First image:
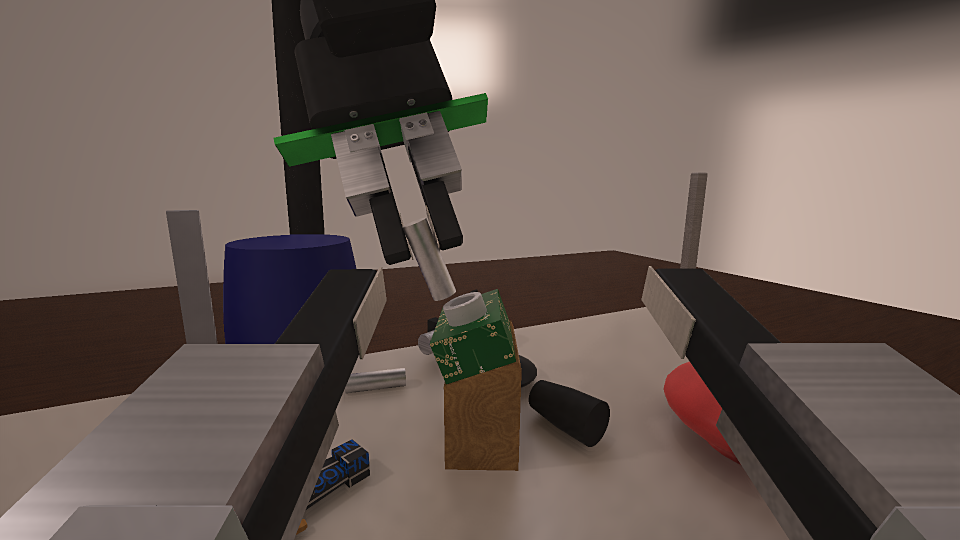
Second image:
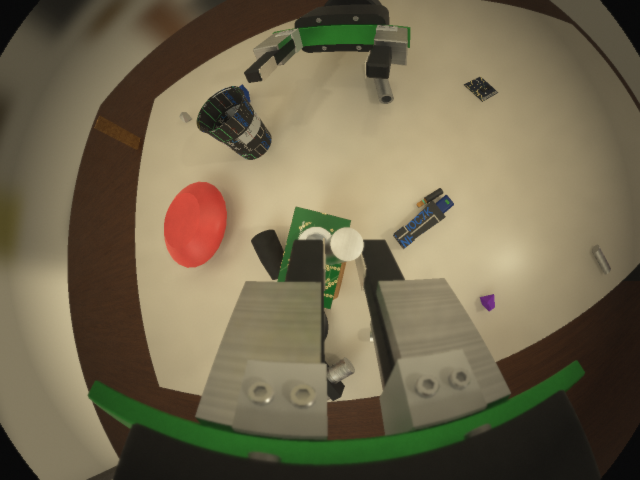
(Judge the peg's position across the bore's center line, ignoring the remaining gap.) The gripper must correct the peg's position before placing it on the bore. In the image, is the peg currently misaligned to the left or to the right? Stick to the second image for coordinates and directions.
To the right
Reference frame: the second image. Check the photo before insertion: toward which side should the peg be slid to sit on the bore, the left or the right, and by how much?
The left, 7 mm
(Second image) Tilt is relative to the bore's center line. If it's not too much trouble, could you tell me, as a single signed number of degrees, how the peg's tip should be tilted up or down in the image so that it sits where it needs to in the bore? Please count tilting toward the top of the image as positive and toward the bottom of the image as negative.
+5°
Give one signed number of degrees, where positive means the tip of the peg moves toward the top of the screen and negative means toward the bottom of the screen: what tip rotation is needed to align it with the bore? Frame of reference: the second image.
5
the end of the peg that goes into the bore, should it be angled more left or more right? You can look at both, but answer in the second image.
right
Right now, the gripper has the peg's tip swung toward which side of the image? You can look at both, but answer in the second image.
Left
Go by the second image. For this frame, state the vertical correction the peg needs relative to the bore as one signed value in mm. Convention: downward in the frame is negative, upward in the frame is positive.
+5 mm
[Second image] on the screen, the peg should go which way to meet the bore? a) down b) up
b
